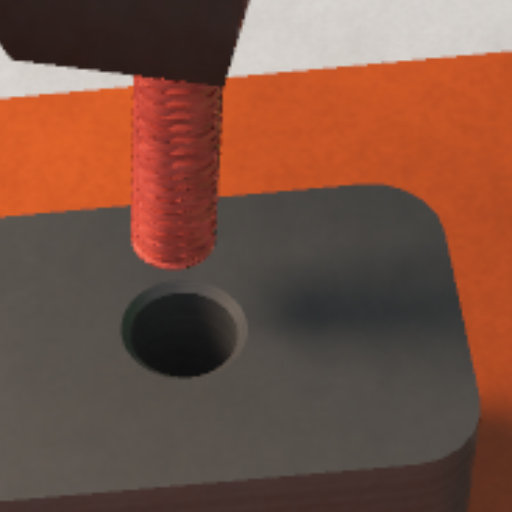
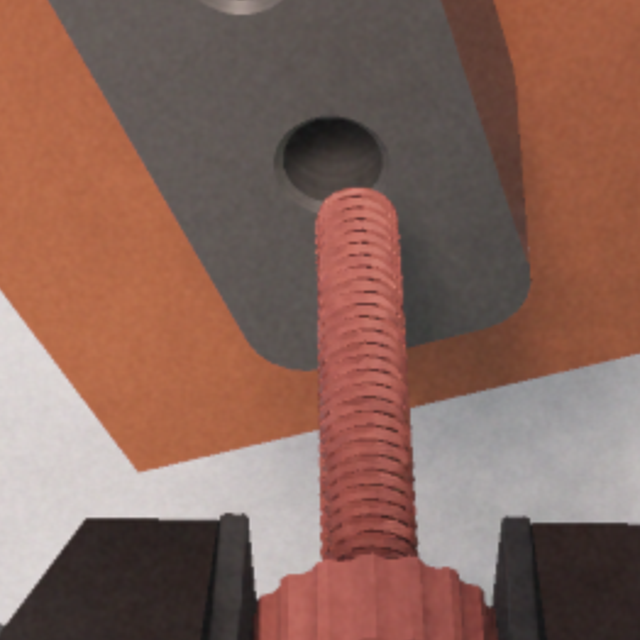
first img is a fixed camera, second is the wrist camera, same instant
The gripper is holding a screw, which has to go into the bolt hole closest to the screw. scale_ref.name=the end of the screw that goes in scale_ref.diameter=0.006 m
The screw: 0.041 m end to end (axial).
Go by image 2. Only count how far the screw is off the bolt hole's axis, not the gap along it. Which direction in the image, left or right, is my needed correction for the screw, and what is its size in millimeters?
Left, 1.9 mm
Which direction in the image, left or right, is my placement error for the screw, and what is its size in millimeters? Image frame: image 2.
Right, 1.9 mm
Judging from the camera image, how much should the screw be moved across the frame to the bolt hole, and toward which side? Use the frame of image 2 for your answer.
1.9 mm toward the left
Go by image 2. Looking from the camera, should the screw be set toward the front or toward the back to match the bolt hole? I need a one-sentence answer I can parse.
It should be set toward the back.
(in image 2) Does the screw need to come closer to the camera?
No.
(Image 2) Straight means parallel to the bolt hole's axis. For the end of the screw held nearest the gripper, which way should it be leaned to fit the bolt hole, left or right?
left
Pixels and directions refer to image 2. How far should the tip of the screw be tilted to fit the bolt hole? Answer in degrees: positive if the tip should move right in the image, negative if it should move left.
+2°
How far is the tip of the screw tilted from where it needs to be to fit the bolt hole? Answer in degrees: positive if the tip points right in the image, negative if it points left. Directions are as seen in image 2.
-2°
